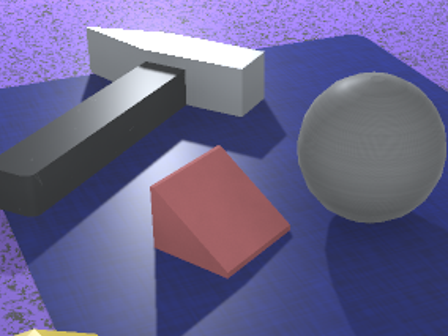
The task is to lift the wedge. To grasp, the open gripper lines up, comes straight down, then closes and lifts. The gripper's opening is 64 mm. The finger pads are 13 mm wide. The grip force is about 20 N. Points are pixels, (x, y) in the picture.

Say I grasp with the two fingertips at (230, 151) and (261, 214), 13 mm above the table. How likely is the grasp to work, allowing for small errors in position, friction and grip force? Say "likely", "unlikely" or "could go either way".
unlikely
